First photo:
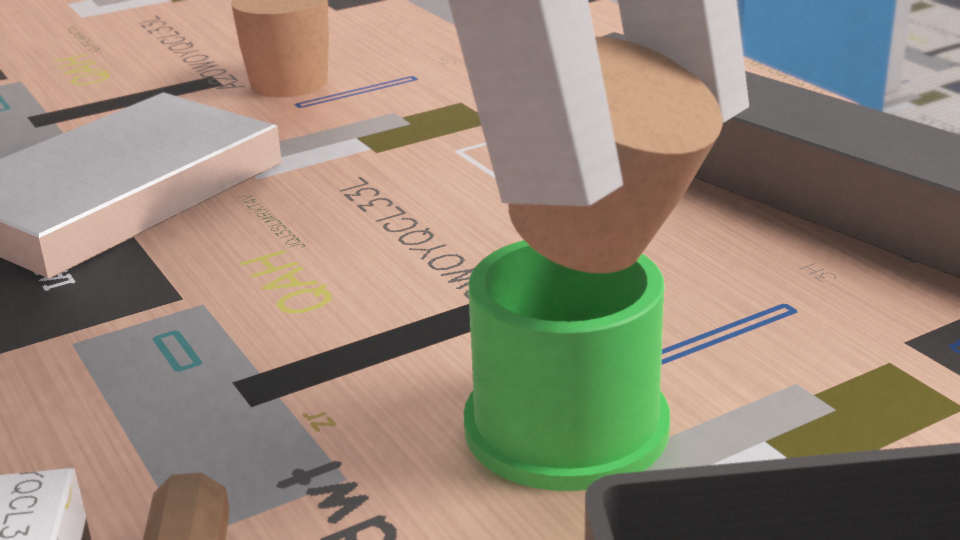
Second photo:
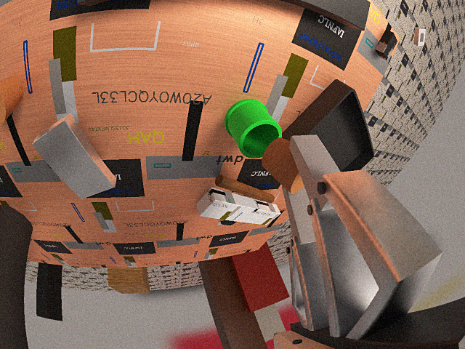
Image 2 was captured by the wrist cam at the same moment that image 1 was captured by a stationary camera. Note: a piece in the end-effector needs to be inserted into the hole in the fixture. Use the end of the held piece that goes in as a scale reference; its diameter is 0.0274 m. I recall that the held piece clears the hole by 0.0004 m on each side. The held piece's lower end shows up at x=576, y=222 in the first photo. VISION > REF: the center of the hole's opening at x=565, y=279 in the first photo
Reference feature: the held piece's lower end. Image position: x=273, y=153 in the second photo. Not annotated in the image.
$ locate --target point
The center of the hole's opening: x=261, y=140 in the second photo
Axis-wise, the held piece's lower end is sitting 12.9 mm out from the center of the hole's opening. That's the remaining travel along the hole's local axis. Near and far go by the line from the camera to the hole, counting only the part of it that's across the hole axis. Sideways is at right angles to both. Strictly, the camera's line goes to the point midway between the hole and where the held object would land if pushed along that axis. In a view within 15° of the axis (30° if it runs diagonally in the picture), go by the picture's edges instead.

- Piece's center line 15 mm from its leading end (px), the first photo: x=606, y=153
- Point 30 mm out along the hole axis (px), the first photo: x=565, y=118
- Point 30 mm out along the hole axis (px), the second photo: x=280, y=169
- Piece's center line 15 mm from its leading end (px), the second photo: x=290, y=164
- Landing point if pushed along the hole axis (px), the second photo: x=265, y=141
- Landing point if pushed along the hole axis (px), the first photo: x=576, y=290

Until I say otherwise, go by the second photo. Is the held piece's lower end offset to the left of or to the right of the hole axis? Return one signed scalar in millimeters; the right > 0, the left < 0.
+2

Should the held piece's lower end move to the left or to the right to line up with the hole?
Left

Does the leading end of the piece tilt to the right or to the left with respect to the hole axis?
Left

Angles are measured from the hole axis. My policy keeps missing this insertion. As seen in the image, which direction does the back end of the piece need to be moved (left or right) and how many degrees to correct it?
Left, 20 degrees

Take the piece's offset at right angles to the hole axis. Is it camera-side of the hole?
No.

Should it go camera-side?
Yes.
